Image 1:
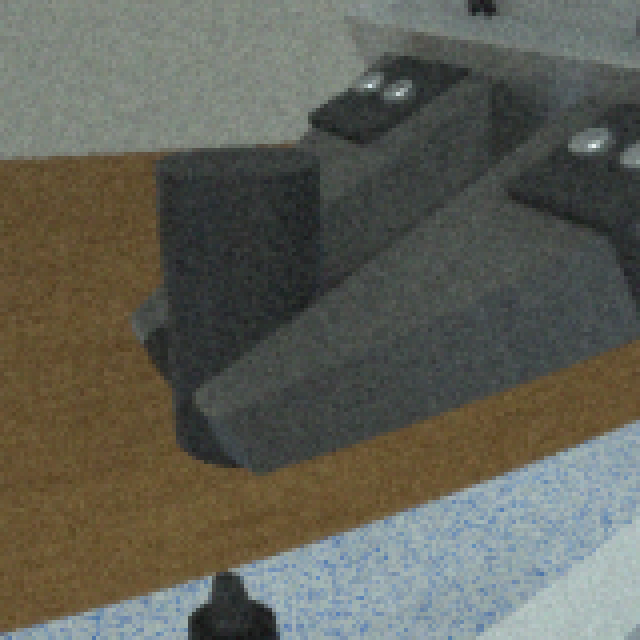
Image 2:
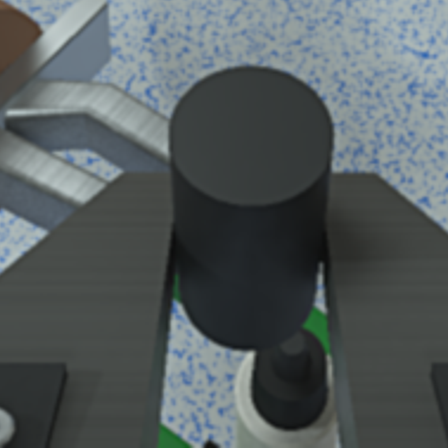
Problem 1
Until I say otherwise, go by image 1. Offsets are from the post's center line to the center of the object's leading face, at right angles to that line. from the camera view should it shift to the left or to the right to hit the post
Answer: to the left

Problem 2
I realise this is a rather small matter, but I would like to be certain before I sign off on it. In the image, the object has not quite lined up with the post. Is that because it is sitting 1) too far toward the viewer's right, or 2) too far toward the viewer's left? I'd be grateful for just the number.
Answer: 1

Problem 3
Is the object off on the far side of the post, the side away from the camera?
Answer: No

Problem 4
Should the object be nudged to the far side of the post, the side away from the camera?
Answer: Yes

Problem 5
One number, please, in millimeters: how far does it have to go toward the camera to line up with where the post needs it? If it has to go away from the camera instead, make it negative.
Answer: -5 mm
